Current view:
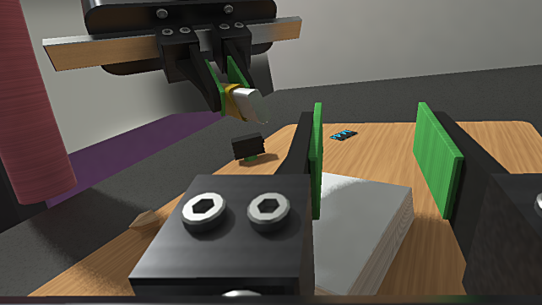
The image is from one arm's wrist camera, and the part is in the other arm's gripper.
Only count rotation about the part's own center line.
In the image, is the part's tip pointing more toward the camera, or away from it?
Toward
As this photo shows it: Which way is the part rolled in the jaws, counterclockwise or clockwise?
Counterclockwise
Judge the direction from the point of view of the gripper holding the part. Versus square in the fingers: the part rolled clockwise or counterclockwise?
Clockwise
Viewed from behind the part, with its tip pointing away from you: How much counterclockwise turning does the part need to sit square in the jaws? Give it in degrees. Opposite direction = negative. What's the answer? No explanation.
14
